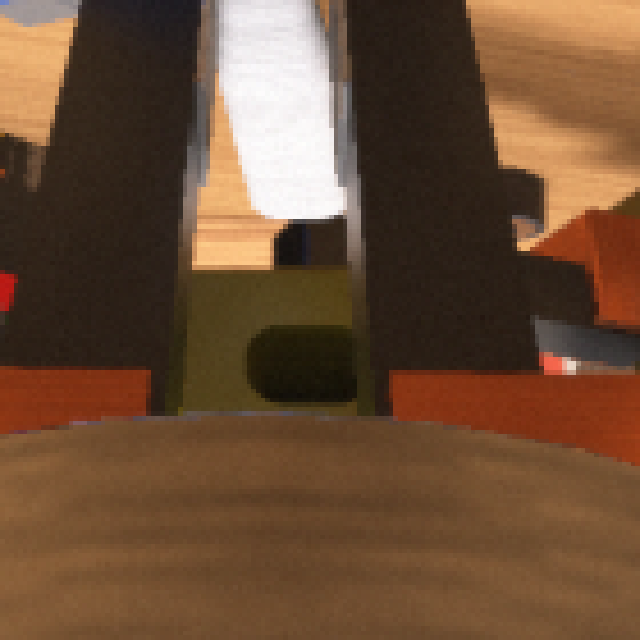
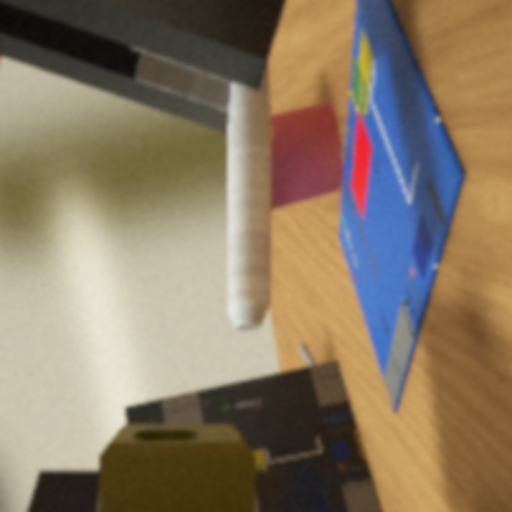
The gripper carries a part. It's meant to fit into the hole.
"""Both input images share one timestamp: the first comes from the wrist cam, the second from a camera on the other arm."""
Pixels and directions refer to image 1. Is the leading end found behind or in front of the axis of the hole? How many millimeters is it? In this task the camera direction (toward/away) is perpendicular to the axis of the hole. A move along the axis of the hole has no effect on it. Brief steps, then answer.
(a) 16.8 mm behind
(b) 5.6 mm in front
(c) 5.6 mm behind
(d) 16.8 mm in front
Image 1: leading end at (304, 205), hole at (308, 363)
Image 2: leading end at (248, 327), hole at (165, 434)
Let g be the gap along the axis, d the offset away from image 1's camera, and s the offset to the right in image 1
s ≈ -2.5 mm
In image 1 it looks 22.9 mm out along the axis: 0.33 g + 0.94 d + 0.02 s = 22.9
In image 2 it looks 21.6 mm out along the axis: 0.99 g - 0.01 d - 0.12 s = 21.6
Solving: g = 21.7 mm, d = 16.8 mm
=> a
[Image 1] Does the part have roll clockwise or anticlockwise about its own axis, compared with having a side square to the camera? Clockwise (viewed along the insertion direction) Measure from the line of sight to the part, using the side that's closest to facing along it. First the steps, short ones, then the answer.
Across its leading end, its midline runs from (273, 206) to (334, 203)
Square to the camera, that would run from (274, 210) to (333, 199)
So it's rolled about 9° clockwise
=> Clockwise
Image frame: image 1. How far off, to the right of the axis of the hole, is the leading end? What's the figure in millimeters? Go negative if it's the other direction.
-2.5
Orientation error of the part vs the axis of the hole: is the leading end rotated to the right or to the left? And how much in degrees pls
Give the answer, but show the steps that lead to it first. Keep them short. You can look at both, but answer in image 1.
Leading end at (304, 205)
50 mm back along its center line: (268, 16)
If it were straight, that would be at (315, 13)
The difference has a component of 46.4 px to the left
At about 8.46 px/mm, that's 46.4 / 8.46 = 5.5 mm
Its back end leans asin(5.5 / 50) = 6° that way, so its leading end points to the right
=> Right, 6°
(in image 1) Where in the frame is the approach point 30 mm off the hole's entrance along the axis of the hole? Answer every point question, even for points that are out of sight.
(315, 288)
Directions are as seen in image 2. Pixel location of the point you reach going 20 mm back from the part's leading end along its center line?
(248, 225)
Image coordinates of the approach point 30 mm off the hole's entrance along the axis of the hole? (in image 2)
(165, 284)
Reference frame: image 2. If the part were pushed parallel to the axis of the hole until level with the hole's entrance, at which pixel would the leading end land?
(246, 434)
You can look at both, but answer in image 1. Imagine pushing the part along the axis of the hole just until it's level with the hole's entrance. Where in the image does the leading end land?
(300, 264)
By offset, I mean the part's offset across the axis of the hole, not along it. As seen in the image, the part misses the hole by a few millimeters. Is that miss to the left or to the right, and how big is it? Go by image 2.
To the right, 16.7 mm
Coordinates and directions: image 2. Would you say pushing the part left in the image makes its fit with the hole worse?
No
